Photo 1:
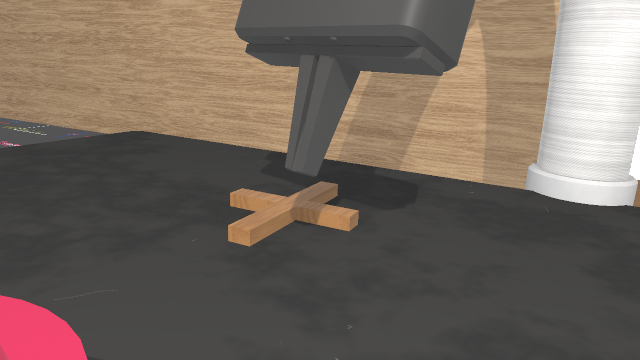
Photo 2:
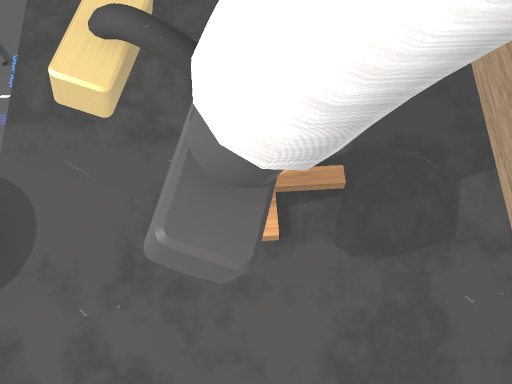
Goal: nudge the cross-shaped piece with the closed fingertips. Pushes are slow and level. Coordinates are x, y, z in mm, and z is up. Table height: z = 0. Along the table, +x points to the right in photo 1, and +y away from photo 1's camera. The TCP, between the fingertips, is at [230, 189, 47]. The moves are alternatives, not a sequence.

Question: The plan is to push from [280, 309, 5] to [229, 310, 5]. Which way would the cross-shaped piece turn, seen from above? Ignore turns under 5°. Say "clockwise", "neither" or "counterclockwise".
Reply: counterclockwise

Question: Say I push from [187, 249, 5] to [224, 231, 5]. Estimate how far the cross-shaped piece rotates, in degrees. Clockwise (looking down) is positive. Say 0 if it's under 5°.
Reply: -21

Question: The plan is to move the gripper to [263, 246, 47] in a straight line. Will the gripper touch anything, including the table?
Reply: No

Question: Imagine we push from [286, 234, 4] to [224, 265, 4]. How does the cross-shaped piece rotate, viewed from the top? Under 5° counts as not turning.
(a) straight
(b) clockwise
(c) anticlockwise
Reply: c

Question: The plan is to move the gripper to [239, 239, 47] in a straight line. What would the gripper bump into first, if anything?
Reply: Nothing

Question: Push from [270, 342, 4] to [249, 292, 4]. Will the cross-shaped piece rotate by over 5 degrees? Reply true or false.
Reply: false

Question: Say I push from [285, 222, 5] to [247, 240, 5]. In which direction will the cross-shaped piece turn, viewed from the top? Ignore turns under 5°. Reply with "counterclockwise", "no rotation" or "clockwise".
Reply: no rotation

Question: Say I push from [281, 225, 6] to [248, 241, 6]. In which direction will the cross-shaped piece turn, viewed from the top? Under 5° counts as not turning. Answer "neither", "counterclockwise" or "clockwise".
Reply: neither

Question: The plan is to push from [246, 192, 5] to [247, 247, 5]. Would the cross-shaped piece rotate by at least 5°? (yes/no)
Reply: yes

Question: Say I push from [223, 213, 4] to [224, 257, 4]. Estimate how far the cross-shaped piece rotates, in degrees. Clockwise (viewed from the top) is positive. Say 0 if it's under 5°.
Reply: 0
